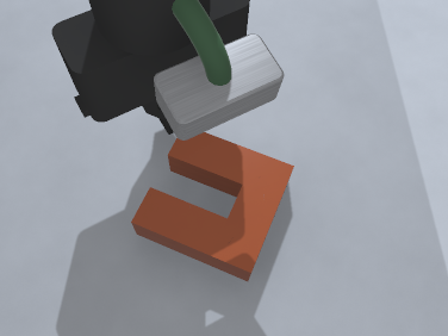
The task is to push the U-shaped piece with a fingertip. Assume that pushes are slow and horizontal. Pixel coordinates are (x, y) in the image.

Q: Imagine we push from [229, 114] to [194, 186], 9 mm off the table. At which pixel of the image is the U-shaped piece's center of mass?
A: [220, 202]

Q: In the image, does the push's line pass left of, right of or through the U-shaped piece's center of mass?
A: Left of it

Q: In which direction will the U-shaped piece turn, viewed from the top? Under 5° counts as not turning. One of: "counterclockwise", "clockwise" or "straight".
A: counterclockwise
